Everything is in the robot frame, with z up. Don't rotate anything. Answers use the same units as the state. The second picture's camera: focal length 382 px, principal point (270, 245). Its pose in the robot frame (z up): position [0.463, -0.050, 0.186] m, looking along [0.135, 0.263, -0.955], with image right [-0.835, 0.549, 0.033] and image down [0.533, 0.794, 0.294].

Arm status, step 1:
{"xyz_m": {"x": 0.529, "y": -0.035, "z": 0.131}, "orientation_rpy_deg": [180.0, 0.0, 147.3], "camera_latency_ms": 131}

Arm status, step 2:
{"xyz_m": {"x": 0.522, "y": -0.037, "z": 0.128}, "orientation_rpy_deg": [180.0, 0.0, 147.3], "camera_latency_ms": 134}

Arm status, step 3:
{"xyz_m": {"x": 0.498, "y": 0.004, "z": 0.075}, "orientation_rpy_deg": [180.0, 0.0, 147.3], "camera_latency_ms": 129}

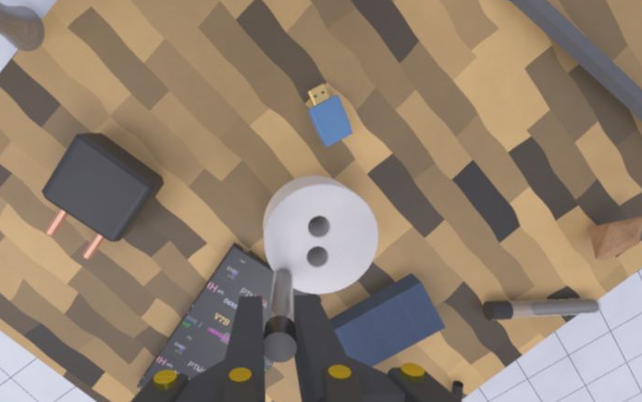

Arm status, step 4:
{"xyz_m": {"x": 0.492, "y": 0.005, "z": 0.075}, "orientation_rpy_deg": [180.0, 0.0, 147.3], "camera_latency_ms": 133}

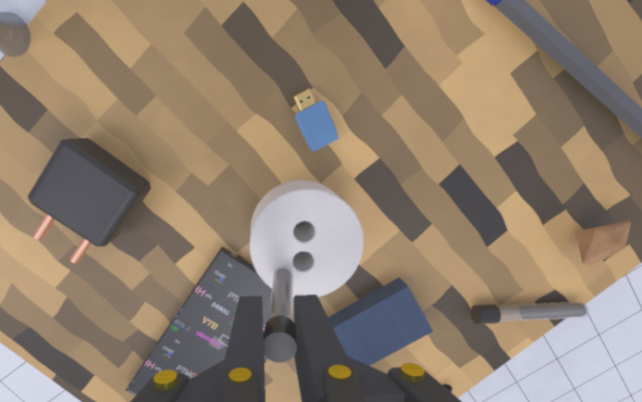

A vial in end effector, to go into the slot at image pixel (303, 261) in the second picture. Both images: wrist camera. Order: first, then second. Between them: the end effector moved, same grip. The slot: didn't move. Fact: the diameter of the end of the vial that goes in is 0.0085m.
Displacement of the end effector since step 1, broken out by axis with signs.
{"x": -0.037, "y": 0.040, "z": -0.056}
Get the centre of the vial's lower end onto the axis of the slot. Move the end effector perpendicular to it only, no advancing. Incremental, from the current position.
{"x": -0.011, "y": 0.000, "z": 0.000}
